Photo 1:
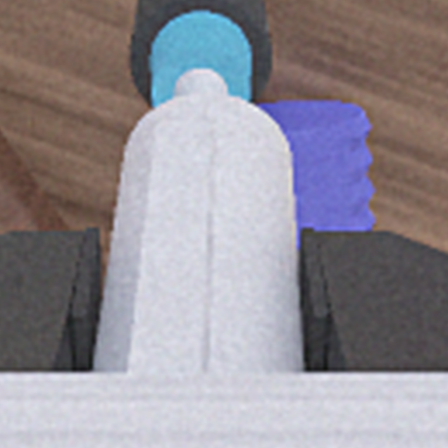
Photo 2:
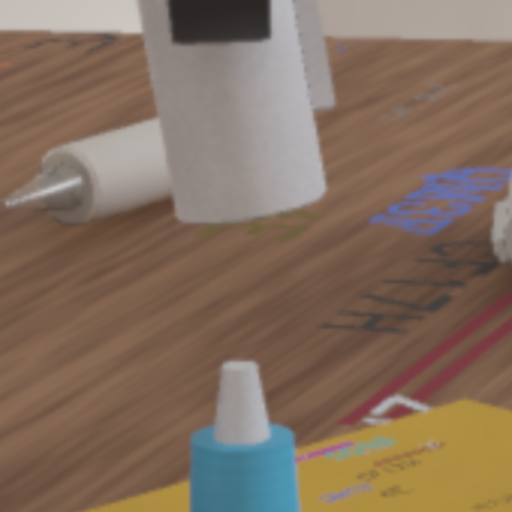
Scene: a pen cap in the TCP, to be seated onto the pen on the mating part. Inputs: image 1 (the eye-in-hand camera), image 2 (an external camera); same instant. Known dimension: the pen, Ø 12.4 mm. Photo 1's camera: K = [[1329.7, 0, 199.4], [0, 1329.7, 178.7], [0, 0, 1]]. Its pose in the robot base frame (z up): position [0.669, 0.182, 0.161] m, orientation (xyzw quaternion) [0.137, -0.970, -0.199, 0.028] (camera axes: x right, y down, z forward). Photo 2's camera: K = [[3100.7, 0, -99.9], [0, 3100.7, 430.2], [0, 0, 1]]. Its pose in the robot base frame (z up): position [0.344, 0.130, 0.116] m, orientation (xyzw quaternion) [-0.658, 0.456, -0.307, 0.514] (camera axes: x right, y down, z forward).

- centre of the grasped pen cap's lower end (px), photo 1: (207, 165)
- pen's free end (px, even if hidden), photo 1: (201, 119)
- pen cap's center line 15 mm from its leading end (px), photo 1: (203, 255)
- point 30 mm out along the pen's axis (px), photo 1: (201, 239)
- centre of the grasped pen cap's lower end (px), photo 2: (251, 206)
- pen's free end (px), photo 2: (239, 365)
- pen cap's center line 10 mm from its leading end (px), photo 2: (235, 114)
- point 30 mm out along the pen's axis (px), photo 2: (229, 92)
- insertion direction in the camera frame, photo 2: [0.07, 0.96, 0.28]
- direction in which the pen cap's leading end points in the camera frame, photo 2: [0.20, 0.95, 0.23]
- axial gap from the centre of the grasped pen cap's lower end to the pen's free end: 17.8 mm
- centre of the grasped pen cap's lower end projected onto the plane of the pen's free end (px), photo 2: (257, 366)
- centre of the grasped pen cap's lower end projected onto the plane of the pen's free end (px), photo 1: (206, 102)

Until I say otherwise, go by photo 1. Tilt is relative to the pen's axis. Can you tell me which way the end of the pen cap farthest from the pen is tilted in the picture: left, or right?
Left

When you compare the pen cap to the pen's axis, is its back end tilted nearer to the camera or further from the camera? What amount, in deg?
8 deg further

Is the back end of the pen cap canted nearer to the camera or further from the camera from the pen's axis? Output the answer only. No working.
further

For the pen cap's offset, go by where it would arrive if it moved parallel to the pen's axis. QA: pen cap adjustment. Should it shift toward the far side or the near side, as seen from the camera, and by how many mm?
Far side, 1.9 mm

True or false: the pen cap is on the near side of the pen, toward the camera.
True

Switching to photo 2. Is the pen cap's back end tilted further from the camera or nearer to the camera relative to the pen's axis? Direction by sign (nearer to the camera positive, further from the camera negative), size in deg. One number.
-2
